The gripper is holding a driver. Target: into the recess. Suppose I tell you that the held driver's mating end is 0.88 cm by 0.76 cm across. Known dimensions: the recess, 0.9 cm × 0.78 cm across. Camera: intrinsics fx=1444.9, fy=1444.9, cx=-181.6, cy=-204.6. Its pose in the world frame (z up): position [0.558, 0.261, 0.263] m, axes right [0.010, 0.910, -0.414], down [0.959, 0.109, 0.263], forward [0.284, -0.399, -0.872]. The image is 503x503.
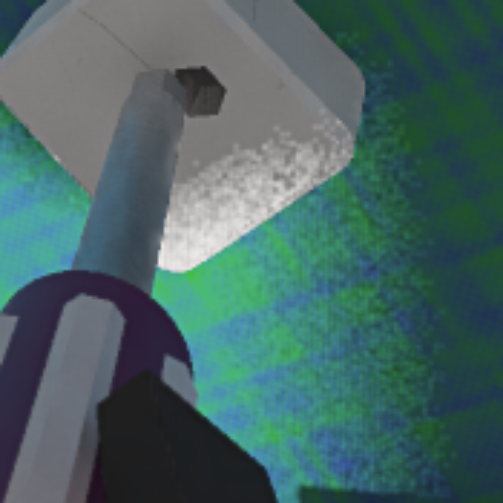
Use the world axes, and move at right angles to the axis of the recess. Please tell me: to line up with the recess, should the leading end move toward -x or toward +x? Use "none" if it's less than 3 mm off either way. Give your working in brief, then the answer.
Move to the right ≈ 4.8 mm, along [0.30, 0.95, 0.00]
Move further from the camera ≈ -1.7 mm, along [0.95, -0.30, 0.00]
x: 4.8 × 0.3 + -1.7 × 0.95 = -0.2 mm
=> none

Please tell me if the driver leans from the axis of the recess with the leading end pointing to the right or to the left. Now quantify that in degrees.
Left, 4°

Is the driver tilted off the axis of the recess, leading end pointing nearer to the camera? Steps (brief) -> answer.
Leading end at x=158, y=93
50 mm back along its center line: x=122, y=237
If it were straight, that would be at x=69, y=282
The difference has a component of 60.1 px nearer to the camera
At about 7.13 px/mm, that's 60.1 / 7.13 = 8.4 mm
Its back end leans asin(8.4 / 50) = 10° that way, so its leading end points further from the camera
=> No

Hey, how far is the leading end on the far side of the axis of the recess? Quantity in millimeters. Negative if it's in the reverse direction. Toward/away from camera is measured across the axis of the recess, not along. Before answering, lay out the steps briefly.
Leading end at x=158, y=93, recess at x=196, y=92
Gap along the axis ≈ 2.4 mm
Pushed straight in, it lands at x=161, y=86
Its miss has a component of 10.2 px further from the camera
Scale that way ≈ 5.93 px/mm
Offset = 10.2 / 5.93 = 1.7 mm
=> 1.7

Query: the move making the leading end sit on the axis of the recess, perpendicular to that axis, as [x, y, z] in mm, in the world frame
[-0.2, 5.1, 0.0]

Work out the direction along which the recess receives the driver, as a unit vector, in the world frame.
[0.00, 0.00, -1.00]

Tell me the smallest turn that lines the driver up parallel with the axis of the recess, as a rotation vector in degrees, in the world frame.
[7, 8, 0]

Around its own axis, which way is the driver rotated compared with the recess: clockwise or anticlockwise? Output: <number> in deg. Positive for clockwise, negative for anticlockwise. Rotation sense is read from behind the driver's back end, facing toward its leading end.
0

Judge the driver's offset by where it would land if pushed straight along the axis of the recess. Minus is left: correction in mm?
4.8 mm

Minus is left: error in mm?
-4.8 mm

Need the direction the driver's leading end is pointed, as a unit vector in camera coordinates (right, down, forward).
[0.30, -0.14, 0.94]

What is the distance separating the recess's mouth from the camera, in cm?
22.5 cm

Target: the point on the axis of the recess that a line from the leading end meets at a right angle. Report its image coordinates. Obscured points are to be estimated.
x=193, y=99
